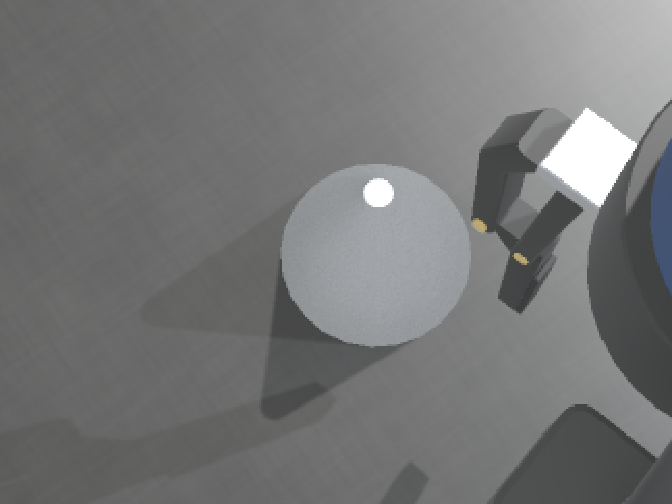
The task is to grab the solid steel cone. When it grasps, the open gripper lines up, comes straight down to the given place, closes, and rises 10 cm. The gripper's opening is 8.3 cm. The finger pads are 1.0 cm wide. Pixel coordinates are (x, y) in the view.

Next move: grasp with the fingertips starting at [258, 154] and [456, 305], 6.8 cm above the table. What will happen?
The fingers miss it, and close on air.
